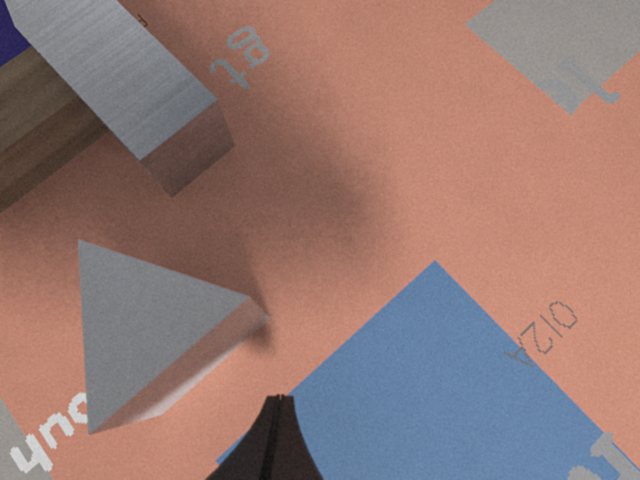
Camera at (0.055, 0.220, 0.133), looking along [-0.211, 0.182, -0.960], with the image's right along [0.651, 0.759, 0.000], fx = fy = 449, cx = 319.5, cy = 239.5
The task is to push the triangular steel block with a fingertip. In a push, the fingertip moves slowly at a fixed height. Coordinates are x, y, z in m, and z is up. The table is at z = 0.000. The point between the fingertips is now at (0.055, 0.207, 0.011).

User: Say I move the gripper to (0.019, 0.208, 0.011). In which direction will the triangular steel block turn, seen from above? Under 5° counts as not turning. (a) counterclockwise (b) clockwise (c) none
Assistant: a

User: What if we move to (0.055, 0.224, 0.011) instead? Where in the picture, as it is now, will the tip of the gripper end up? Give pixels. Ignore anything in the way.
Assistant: (331, 357)

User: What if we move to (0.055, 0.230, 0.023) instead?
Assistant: (350, 340)

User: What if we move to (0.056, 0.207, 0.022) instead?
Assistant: (279, 409)

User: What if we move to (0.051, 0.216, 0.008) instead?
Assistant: (300, 367)
